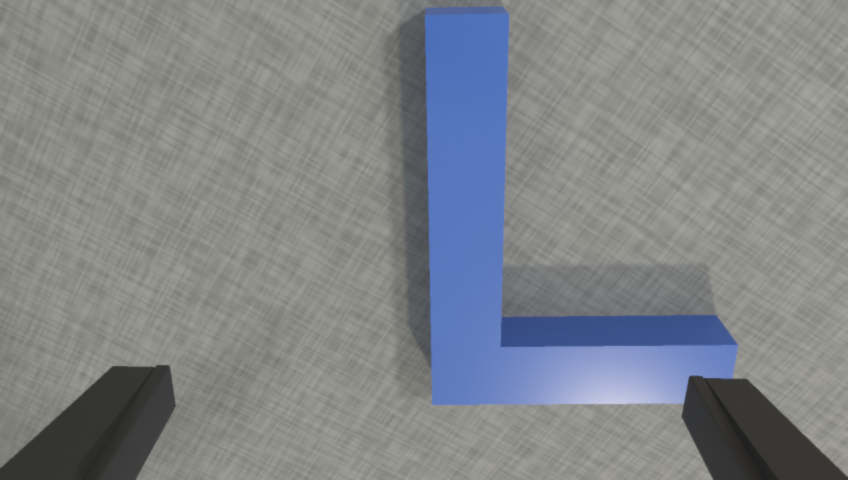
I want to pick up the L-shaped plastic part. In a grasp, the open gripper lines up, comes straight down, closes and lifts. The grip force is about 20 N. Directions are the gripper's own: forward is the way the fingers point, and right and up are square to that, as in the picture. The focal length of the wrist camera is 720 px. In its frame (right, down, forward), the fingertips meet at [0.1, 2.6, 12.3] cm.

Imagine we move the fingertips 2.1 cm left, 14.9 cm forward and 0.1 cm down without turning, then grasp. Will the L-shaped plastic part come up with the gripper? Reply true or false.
false
